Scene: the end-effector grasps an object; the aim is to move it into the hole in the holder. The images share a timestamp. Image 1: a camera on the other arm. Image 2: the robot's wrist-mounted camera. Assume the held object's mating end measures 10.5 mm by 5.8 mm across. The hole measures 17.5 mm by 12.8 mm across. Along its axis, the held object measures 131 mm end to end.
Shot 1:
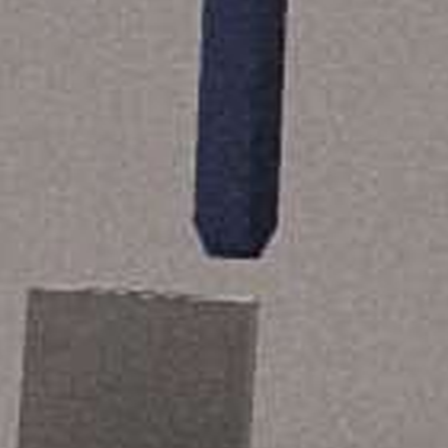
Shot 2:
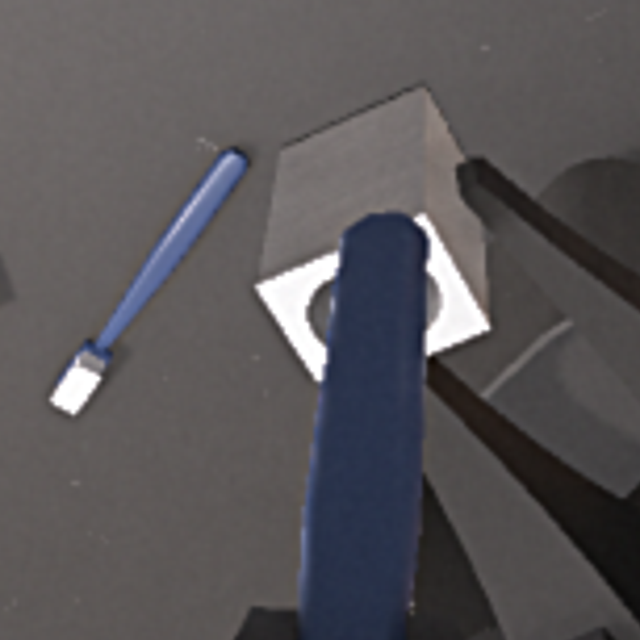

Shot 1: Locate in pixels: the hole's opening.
[150, 293]
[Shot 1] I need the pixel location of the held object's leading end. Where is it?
[233, 258]
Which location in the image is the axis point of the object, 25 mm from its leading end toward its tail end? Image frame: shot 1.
[242, 48]
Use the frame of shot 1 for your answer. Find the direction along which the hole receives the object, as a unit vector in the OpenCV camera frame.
[-0.06, 1.00, -0.05]
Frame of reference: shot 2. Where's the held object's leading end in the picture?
[386, 225]
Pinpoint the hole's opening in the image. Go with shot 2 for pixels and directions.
[374, 307]
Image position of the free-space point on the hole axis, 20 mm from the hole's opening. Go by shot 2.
[369, 405]
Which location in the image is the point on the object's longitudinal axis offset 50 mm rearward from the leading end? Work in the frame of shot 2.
[363, 504]
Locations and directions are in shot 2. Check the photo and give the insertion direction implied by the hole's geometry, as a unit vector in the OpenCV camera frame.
[0.00, -0.51, 0.86]
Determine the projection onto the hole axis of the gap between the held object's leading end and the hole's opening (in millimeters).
4.3 mm
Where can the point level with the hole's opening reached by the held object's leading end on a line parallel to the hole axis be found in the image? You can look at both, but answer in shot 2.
[387, 207]
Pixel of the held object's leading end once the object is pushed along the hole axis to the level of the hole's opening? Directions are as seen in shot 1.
[231, 295]
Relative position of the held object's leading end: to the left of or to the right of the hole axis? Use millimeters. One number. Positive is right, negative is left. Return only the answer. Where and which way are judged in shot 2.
1.0
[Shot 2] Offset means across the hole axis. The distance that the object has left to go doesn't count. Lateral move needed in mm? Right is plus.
-1.0 mm
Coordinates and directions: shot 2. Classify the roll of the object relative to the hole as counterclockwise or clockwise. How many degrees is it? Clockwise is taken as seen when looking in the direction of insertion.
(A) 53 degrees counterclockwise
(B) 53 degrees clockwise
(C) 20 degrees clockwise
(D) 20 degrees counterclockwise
C
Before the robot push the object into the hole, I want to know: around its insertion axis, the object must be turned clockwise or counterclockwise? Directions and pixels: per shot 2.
Counterclockwise
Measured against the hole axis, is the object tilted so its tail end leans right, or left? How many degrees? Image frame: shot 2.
Left, 1 degree
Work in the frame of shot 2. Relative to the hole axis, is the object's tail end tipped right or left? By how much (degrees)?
Left, 1 degree
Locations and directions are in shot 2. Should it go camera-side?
No.
